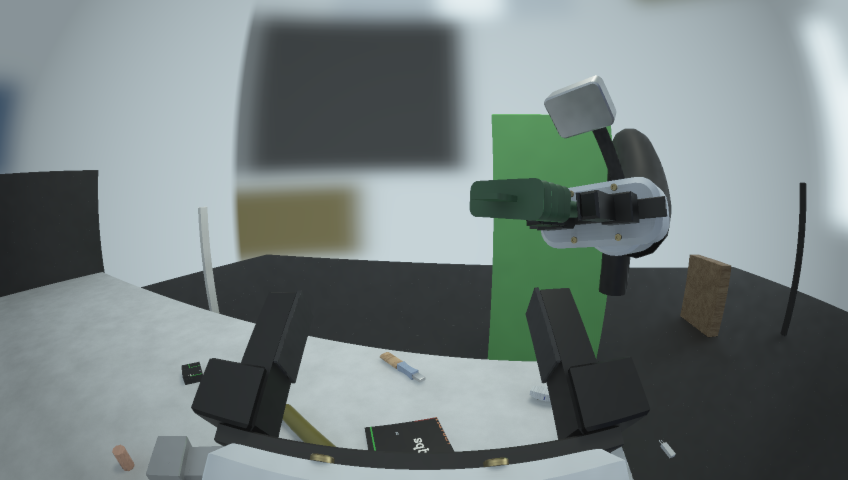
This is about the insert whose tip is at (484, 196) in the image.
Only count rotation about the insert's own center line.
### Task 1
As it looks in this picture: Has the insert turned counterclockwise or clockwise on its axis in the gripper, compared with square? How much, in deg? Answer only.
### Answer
9° clockwise
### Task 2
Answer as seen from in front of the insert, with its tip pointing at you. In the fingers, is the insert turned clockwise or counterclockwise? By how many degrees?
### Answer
9° clockwise
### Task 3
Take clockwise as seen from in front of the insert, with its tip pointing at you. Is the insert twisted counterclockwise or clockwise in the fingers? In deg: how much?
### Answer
9° clockwise
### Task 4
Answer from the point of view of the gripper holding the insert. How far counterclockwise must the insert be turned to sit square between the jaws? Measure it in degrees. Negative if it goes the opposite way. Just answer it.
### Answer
-9
